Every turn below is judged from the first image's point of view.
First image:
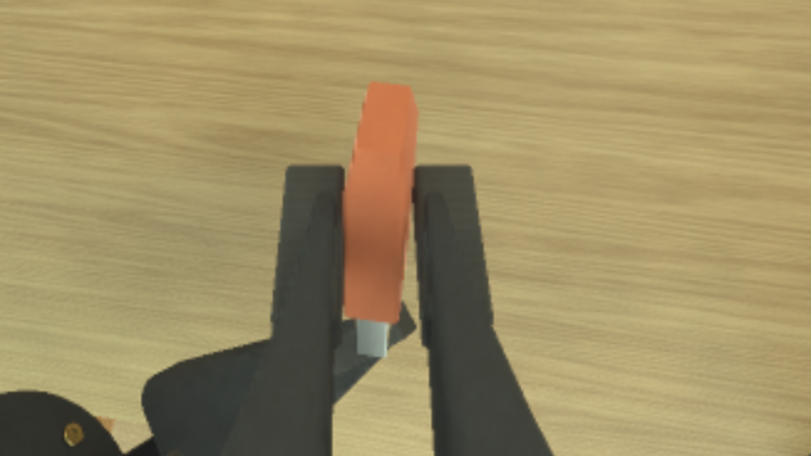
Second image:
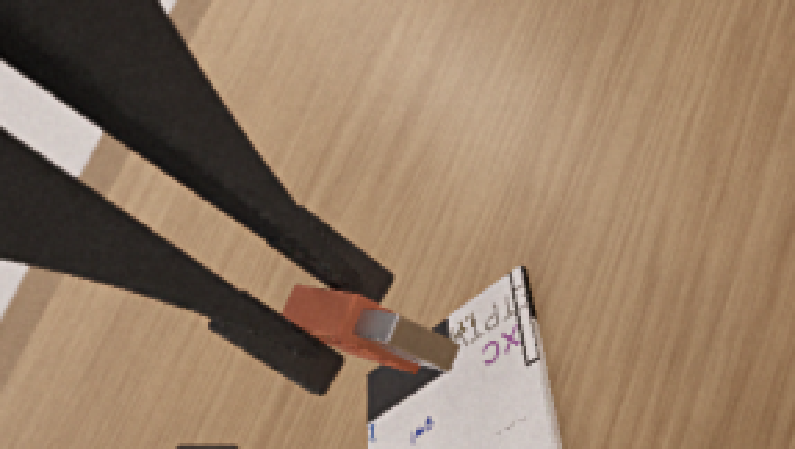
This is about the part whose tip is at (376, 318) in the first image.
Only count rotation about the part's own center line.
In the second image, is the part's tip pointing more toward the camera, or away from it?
toward

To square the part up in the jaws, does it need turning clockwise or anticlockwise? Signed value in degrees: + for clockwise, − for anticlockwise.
-9
